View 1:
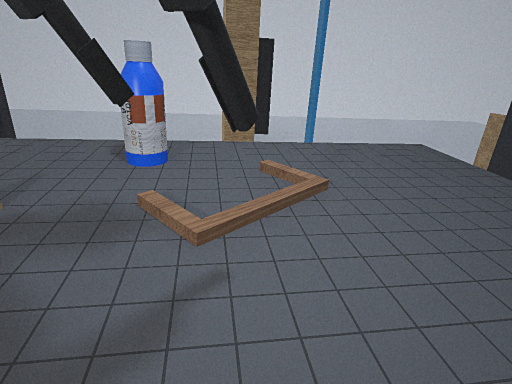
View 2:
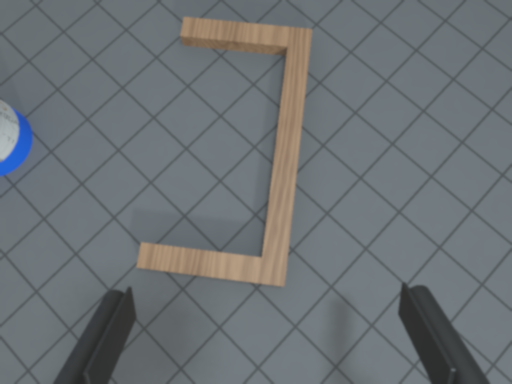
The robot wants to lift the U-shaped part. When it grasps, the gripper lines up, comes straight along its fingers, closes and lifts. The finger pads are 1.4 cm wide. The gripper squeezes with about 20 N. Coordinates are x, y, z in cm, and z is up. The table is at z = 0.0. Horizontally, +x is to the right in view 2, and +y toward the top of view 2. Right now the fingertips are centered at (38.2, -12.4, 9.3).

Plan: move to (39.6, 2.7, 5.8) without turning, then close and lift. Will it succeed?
No
